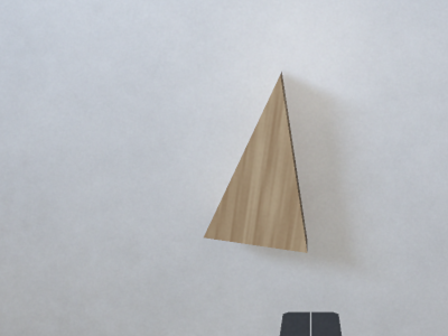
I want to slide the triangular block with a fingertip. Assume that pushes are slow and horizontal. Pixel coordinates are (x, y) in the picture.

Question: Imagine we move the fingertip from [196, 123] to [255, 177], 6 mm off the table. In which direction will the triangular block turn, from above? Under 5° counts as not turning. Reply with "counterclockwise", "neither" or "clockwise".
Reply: neither
